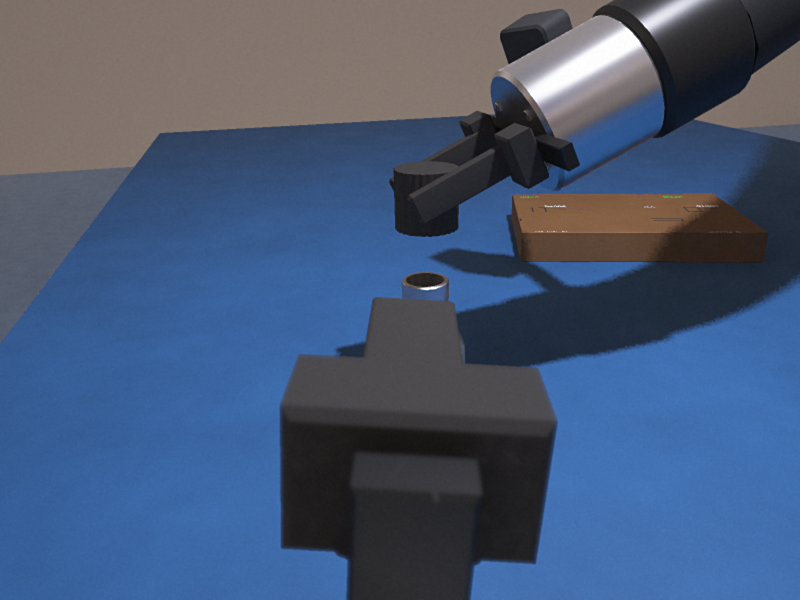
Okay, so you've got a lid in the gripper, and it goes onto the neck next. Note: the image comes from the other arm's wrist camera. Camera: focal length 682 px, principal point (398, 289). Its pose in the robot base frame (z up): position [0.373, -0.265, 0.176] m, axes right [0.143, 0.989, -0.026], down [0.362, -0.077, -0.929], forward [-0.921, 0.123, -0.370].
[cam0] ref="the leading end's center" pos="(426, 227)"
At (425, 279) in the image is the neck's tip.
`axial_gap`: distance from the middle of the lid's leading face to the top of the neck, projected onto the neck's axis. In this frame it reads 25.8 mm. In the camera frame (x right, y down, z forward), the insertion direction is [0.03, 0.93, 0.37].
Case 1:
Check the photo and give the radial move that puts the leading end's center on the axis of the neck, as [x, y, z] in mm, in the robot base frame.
[1.8, -1.4, 0.0]
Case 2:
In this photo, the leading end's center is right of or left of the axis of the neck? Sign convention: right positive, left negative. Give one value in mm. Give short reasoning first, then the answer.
Leading end at (426, 227), neck at (425, 279)
Gap along the axis ≈ 25.8 mm
Pushed straight on, it lands at (427, 278)
Its miss has a component of 2.2 px right
Scale that way ≈ 2.05 px/mm
Offset = 2.2 / 2.05 = 1.1 mm
=> 1.1
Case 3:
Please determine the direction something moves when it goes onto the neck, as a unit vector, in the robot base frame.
[0.00, 0.00, -1.00]
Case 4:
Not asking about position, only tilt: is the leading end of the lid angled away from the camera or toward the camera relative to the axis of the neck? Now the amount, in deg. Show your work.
If it were straight, the lid would be seen about 73° from end-on
It's seen about 73° from end-on
Its rear end leans 73 - 73 = 0°
=> 0°
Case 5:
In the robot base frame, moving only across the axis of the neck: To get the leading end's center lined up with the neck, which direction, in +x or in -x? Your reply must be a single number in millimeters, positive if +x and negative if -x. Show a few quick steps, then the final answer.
Move right ≈ -1.1 mm, along [0.18, 0.98, 0.00]
Move away from the camera ≈ -2.0 mm, along [-0.98, 0.18, 0.00]
x: -1.1 × 0.18 + -2.0 × -0.98 = 1.8 mm
=> 1.8
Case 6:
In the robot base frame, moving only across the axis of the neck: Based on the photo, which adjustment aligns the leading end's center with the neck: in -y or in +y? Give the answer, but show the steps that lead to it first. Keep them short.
Move right ≈ -1.1 mm, along [0.18, 0.98, 0.00]
Move away from the camera ≈ -2.0 mm, along [-0.98, 0.18, 0.00]
y: -1.1 × 0.98 + -2.0 × 0.18 = -1.4 mm
=> -y
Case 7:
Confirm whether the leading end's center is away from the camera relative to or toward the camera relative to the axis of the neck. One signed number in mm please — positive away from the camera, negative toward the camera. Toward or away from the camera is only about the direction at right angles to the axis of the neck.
2.0
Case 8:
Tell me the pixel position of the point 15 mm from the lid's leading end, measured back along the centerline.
(426, 196)
